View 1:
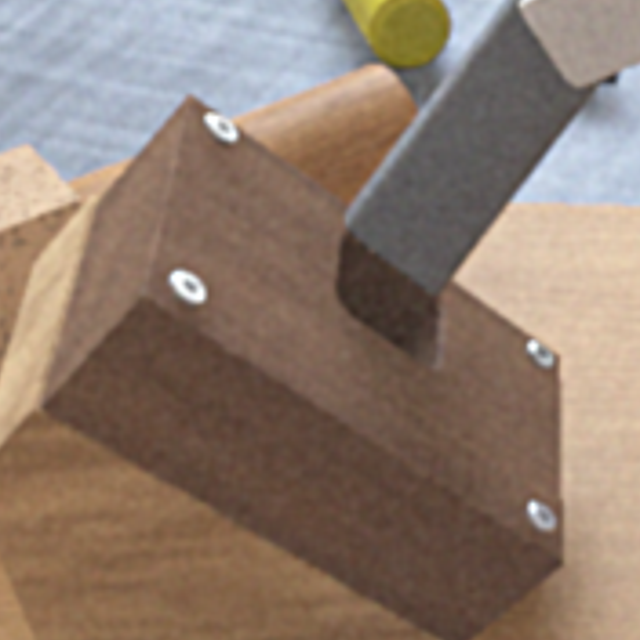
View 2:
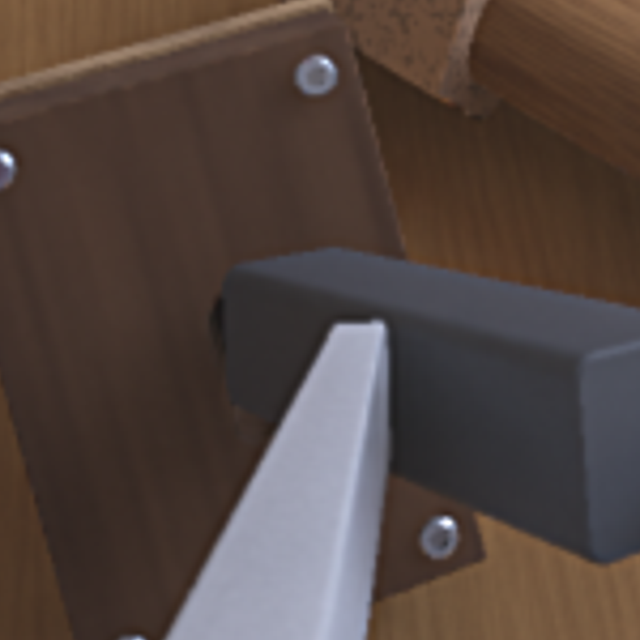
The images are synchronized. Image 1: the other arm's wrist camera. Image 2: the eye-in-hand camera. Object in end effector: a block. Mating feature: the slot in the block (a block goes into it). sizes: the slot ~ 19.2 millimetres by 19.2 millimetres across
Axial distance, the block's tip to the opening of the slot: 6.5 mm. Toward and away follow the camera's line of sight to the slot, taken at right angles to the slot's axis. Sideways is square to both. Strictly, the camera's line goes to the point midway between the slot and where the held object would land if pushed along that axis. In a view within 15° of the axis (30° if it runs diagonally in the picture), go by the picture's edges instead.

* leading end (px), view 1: (391, 255)
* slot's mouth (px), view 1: (392, 300)
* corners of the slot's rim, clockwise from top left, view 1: (345, 228), (443, 297), (439, 372), (337, 303)
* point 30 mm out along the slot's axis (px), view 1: (521, 173)
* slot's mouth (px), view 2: (298, 350)
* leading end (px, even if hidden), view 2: (289, 325)
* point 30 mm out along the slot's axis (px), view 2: (319, 431)
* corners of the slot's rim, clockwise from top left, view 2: (203, 303), (352, 254), (389, 395), (242, 447)
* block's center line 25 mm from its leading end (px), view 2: (388, 356)
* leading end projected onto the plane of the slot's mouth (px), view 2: (285, 311)
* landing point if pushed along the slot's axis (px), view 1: (364, 282)
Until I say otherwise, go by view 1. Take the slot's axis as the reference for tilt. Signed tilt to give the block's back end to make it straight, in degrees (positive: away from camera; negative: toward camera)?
-20°
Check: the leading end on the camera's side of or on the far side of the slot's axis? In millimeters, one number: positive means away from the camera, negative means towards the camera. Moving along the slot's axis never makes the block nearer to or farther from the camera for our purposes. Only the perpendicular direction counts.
-2
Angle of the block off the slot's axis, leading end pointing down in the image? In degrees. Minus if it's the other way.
8
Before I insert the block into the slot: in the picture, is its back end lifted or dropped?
Lifted
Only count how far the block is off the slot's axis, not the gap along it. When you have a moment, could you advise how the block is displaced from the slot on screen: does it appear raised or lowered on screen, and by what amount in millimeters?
Raised, 5 mm
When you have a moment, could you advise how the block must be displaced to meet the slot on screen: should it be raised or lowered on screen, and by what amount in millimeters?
Lowered, 5 mm
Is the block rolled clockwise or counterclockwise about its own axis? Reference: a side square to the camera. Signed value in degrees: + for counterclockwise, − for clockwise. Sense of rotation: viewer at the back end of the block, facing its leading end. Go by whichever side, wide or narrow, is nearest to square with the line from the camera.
6
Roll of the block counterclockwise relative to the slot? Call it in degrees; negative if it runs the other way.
-13
